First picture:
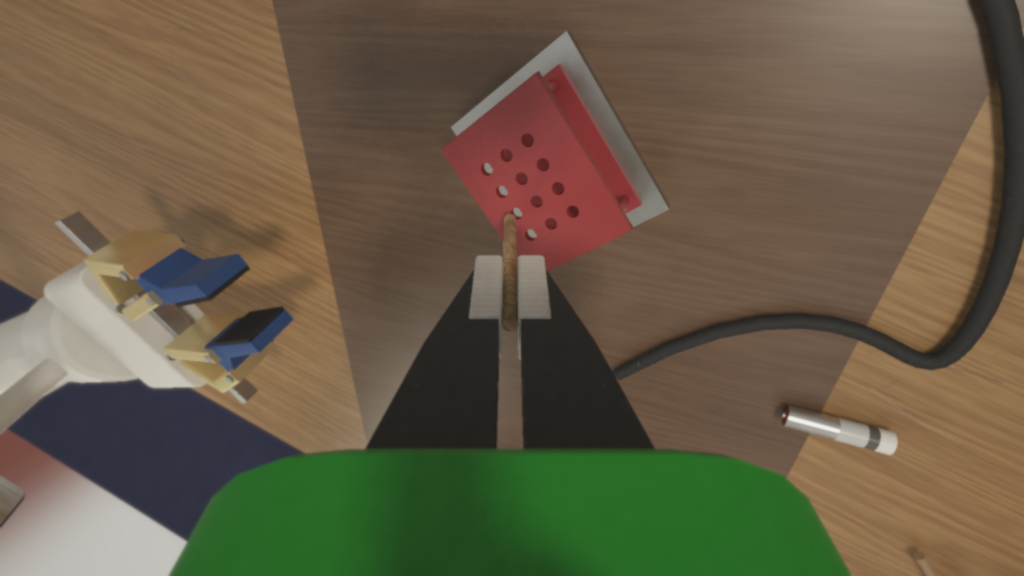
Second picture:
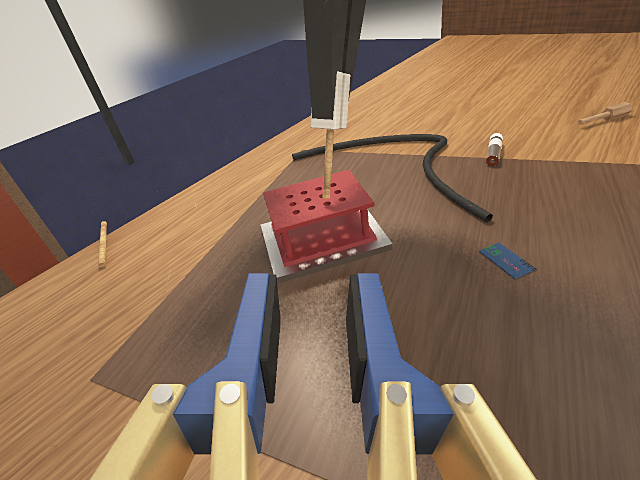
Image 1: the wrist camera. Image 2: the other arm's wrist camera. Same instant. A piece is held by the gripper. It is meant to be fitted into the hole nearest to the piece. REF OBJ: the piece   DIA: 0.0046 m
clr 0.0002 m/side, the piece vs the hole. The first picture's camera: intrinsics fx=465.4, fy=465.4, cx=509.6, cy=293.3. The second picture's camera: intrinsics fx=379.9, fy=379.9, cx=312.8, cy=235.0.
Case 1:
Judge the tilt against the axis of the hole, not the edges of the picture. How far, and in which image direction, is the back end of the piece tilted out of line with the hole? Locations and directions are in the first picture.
21° to the right
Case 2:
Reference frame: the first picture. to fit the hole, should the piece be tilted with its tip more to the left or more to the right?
right
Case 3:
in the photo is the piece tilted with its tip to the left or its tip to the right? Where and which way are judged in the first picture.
left
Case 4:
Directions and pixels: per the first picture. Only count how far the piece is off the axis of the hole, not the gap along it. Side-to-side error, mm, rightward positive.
-0.8 mm
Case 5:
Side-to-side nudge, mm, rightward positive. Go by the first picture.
0.8 mm
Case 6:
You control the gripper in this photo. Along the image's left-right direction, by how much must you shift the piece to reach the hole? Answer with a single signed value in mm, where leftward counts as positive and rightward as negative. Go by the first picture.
-0.8 mm
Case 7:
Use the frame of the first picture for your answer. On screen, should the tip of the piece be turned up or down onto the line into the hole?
down
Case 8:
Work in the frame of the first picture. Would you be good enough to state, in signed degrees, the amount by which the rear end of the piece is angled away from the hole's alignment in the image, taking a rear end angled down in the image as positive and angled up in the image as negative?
+4°
